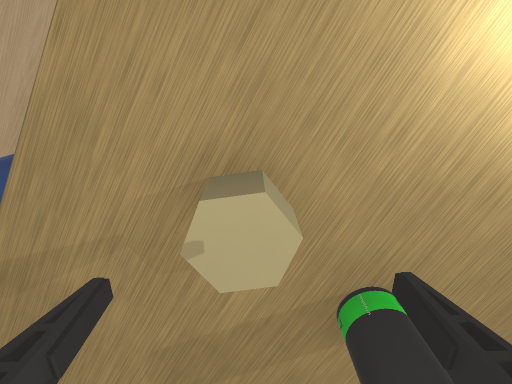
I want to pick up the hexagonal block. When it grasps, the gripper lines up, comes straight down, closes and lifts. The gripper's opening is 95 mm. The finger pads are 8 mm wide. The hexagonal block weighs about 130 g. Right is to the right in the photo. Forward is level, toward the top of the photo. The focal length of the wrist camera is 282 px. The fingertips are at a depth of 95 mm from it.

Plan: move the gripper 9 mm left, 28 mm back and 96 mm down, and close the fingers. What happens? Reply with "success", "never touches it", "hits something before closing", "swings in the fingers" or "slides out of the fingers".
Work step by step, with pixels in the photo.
Open fingertips: (170, 227) and (307, 225)
Their height above the table: 11 mm
Way in: clear.
The fingers overlap it by 31 mm from their tips.
Width at the pads: 69 mm
Once gripped, the pads press on it about 10° from head-on.
Weight: about 130 g
Center of mass: (242, 228), 4 mm horizontally from the middle of where it's gripped
The pads can hold that.
Answer: success

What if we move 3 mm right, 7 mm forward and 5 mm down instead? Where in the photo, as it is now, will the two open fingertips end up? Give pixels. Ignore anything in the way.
(123, 260) and (396, 255)
